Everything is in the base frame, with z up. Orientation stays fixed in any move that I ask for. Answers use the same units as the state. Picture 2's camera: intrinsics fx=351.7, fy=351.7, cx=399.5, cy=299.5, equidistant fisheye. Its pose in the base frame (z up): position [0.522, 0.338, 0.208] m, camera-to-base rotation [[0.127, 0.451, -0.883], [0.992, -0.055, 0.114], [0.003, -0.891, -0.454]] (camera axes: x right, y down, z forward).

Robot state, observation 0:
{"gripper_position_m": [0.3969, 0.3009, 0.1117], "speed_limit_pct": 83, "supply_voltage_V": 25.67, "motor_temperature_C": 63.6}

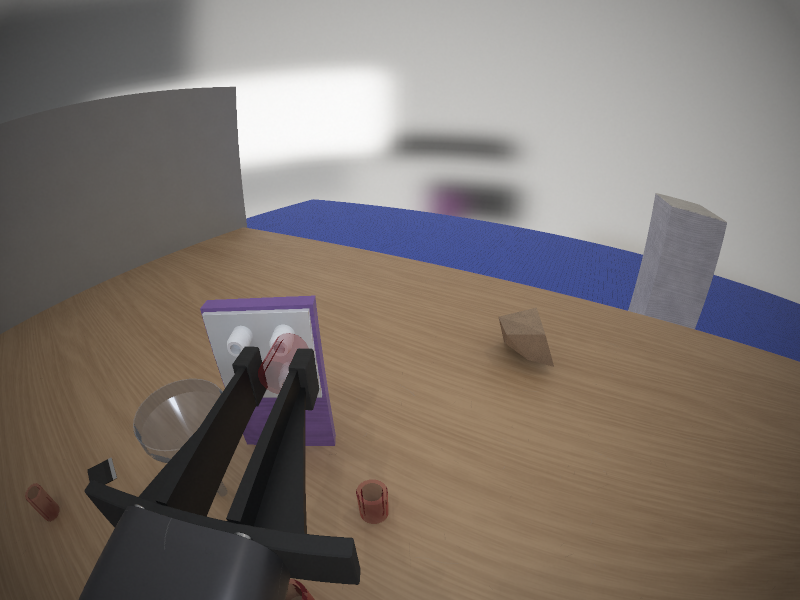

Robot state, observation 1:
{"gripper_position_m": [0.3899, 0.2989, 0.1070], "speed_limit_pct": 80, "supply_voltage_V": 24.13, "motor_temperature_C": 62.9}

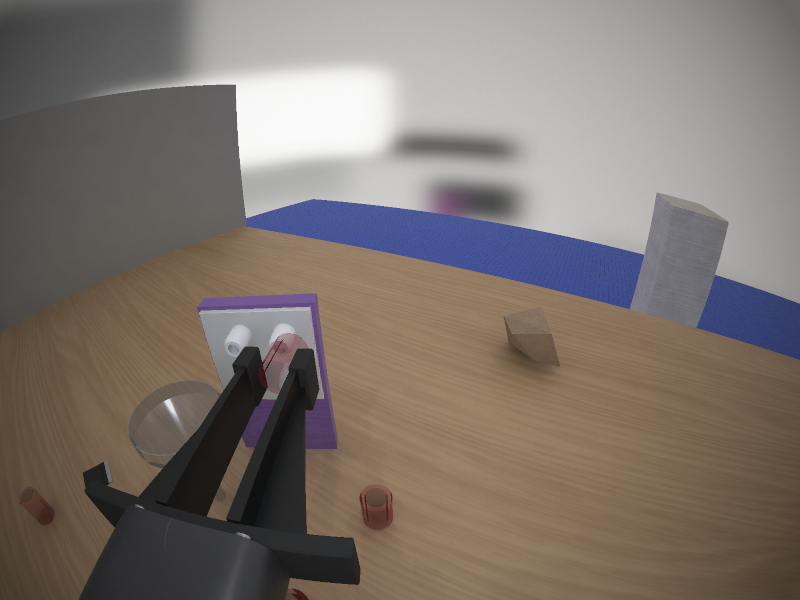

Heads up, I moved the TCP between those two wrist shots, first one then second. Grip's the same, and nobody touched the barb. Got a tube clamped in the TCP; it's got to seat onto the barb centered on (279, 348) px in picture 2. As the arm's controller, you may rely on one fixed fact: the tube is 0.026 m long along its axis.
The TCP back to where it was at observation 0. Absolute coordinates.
[0.3969, 0.3009, 0.1117]
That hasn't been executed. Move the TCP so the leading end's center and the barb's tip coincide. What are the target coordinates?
[0.3885, 0.2919, 0.1063]
